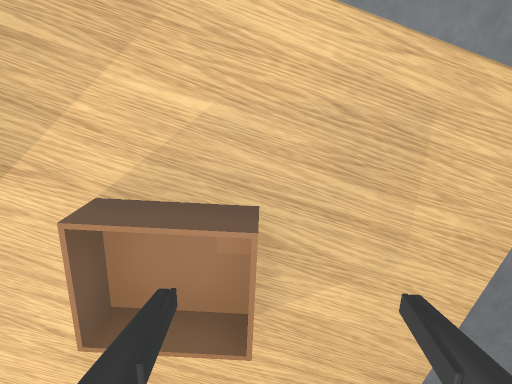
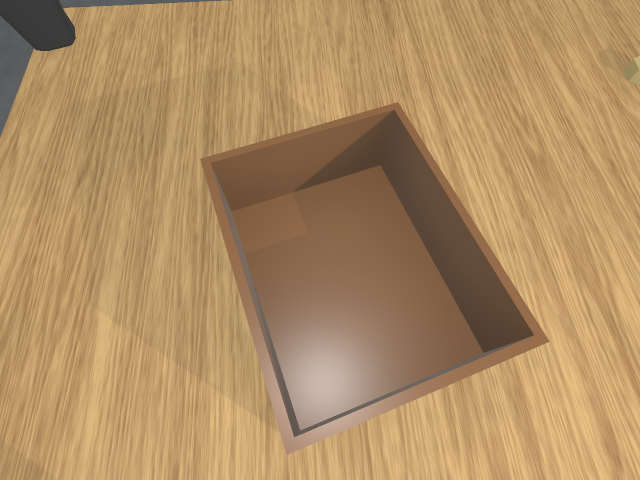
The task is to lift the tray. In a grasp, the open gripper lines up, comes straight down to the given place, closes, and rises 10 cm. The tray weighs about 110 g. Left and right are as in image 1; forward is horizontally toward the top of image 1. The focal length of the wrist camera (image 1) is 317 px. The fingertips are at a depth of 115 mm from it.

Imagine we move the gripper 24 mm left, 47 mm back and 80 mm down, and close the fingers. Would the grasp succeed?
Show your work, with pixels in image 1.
Open fingertips: [177, 280] and [301, 283]
Their height above the table: 53 mm
Way in: clear.
Between the pads: nothing. They close 5 mm short of it.
Answer: No
